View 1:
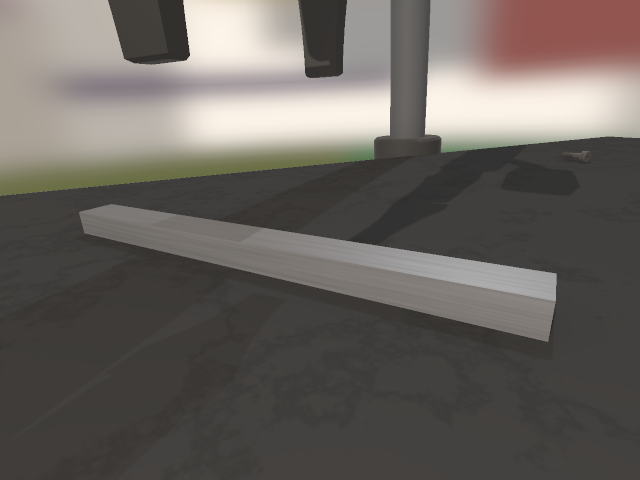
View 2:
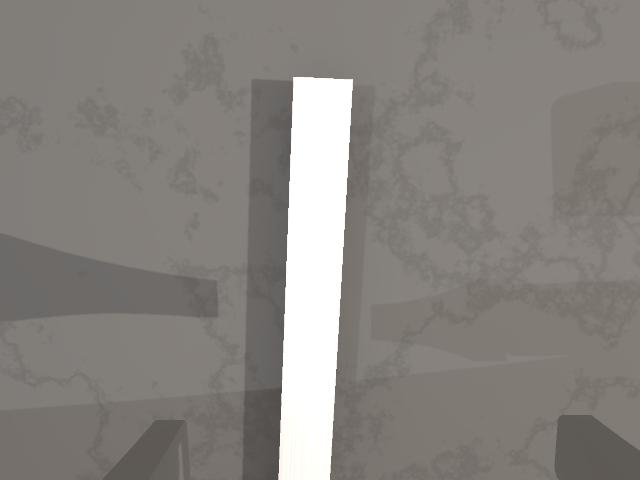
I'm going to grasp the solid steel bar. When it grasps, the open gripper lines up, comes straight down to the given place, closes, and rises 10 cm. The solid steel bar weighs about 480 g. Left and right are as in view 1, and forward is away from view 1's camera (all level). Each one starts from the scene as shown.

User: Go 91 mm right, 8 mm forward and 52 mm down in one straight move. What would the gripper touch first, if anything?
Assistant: Nothing

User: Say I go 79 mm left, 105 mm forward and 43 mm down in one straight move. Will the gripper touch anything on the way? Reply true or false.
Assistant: false

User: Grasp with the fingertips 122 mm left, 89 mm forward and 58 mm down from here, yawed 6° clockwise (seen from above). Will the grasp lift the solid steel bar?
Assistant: No.

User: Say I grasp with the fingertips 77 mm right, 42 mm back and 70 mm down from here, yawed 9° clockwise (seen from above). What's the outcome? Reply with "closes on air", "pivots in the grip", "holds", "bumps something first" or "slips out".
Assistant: pivots in the grip

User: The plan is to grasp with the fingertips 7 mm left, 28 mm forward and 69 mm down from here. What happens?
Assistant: It's held firmly, and lifts cleanly.

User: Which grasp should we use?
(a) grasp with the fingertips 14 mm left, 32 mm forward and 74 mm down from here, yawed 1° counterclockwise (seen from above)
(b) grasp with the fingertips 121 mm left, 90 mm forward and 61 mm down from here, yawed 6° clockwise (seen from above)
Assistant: (a)

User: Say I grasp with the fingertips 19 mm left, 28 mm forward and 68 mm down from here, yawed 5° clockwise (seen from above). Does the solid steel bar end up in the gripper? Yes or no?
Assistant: Yes

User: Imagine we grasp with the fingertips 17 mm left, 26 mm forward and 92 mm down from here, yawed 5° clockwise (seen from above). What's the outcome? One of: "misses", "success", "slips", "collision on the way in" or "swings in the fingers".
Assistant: collision on the way in

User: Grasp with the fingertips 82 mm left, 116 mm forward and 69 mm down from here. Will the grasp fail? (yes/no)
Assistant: yes

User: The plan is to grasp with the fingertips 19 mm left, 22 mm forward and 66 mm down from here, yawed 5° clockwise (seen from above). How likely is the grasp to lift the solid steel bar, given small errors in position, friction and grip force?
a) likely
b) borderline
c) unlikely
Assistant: b
